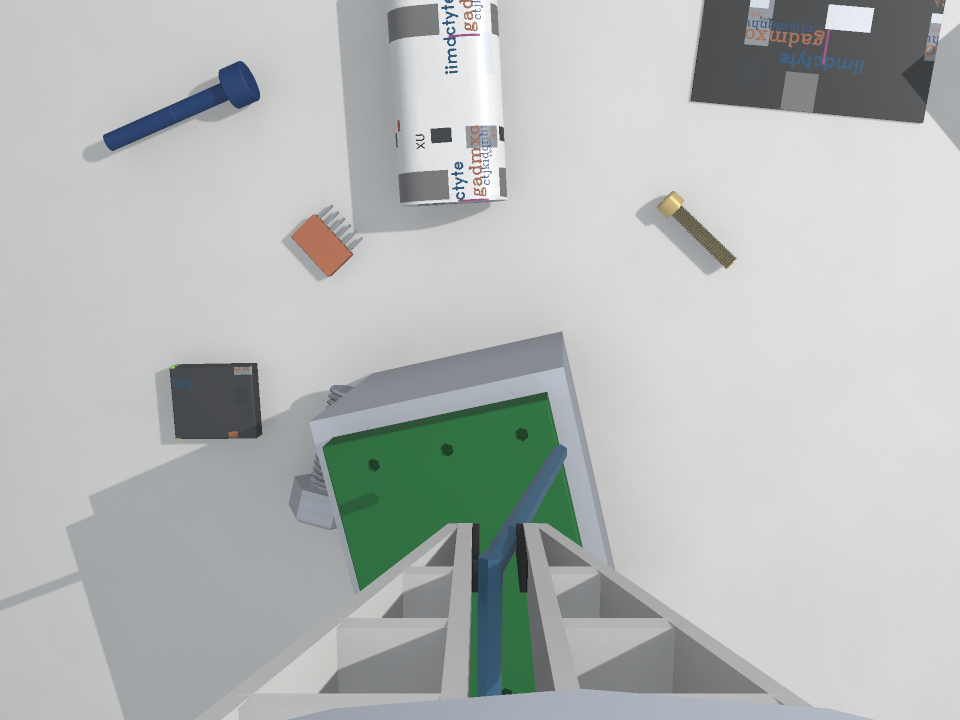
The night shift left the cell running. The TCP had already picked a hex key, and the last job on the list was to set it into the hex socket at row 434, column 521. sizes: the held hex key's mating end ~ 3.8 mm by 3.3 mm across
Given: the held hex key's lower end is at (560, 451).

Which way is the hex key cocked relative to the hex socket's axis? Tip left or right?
Right
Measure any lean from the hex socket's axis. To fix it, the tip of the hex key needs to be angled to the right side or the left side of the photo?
It needs to be angled to the left side.
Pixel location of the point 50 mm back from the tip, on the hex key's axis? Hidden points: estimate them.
(527, 506)
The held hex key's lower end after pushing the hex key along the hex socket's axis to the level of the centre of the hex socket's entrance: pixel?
(560, 416)
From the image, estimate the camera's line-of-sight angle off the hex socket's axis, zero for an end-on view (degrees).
14°
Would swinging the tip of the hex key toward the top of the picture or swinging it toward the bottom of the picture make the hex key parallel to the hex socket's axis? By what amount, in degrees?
Up, 3°
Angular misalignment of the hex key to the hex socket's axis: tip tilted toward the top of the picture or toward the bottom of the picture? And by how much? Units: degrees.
Down, 3°
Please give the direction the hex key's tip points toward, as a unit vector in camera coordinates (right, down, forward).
[0.21, -0.10, 0.97]
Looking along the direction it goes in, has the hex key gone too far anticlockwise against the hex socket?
No
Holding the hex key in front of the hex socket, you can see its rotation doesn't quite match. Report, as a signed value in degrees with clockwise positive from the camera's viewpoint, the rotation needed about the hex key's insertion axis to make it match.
-13 degrees
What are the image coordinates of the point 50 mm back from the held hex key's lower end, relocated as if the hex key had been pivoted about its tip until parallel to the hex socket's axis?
(560, 522)
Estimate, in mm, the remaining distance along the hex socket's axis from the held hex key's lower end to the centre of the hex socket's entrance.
Hard to tell when looking along the axis: about 21 to 46 mm. A look from the side would settle it.
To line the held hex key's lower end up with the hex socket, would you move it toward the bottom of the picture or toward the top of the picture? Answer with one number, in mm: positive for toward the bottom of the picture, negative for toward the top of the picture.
+5.5
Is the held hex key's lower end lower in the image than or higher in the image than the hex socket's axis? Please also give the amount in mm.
Higher, 5.5 mm
